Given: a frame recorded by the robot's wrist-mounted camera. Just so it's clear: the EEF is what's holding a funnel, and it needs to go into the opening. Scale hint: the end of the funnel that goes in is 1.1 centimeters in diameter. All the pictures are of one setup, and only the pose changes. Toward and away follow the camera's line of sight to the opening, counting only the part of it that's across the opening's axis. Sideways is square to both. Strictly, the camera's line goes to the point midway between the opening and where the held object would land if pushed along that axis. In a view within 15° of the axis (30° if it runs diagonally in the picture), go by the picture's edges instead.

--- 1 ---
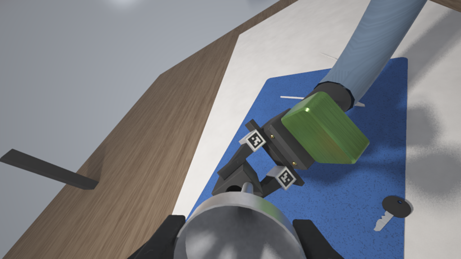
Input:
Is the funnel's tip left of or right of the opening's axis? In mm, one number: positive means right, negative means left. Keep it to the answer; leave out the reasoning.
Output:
11.4
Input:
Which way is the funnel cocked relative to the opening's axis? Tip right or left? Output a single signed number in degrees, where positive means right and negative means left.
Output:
5
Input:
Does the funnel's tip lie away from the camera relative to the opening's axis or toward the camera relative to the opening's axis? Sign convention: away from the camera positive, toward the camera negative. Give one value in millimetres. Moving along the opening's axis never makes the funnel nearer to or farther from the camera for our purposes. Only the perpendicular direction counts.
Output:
-7.9
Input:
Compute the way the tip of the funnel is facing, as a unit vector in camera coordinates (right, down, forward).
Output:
[0.17, -0.01, 0.99]

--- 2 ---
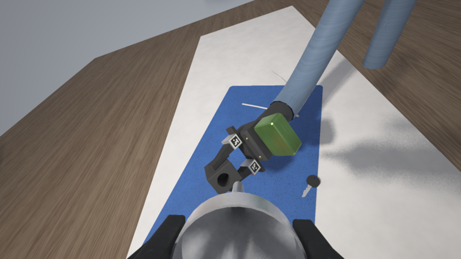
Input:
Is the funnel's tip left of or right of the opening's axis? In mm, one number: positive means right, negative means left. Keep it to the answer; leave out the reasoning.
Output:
8.9
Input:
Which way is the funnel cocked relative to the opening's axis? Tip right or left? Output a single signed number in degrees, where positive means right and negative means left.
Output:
14
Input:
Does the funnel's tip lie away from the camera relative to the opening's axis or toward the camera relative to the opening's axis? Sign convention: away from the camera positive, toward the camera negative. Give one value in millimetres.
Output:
-13.0
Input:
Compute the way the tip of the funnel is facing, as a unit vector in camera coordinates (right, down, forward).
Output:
[0.05, -0.02, 1.00]

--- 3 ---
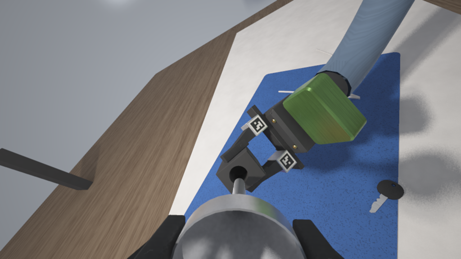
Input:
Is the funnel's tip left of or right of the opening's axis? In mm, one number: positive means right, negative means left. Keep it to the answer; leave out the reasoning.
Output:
0.7
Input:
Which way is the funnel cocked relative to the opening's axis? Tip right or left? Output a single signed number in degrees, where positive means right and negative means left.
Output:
1
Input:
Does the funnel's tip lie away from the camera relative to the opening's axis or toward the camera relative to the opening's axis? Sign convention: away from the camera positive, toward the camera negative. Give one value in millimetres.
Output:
5.0
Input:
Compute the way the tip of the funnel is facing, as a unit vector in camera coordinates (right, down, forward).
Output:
[0.07, -0.06, 1.00]
